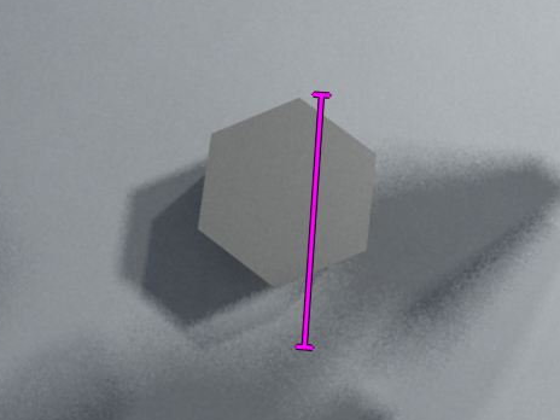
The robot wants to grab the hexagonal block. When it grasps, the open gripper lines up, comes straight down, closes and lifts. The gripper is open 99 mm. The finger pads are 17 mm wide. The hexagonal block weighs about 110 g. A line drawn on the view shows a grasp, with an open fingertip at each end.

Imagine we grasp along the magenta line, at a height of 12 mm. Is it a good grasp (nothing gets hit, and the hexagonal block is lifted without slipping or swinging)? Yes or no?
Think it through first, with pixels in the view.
Open fingertips: [304, 347] and [321, 94]
Way in: clear.
The fingers overlap it by 33 mm from their tips.
Width at the pads: 62 mm
Once gripped, the pads press on it about 15° from head-on.
Weight: about 110 g
Center of mass: [286, 197], 11 mm horizontally from the middle of where it's gripped
The pads can hold that.
Answer: Yes
